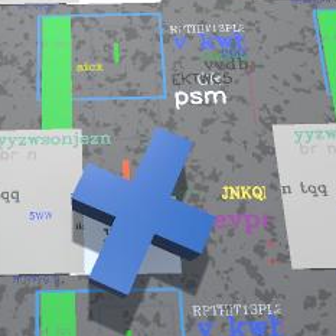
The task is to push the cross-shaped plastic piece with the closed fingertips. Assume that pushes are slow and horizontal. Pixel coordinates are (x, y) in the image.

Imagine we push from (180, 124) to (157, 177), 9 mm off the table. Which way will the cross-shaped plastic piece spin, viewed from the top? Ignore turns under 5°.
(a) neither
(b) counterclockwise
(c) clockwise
a
